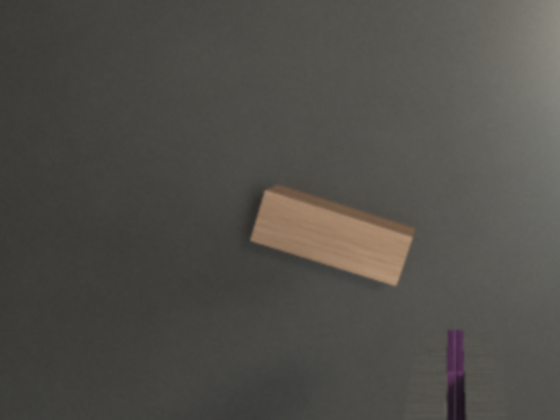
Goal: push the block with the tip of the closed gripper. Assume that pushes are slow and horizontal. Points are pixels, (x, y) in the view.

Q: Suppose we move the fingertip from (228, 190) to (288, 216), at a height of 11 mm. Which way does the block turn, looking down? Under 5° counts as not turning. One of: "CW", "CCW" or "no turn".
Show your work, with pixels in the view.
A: In the view, it goes mostly right.
The center of mass is at (336, 234).
The push's line passes through the center of mass.
Pushing right, through the center of mass, slides it with almost no turn.
Answer: no turn
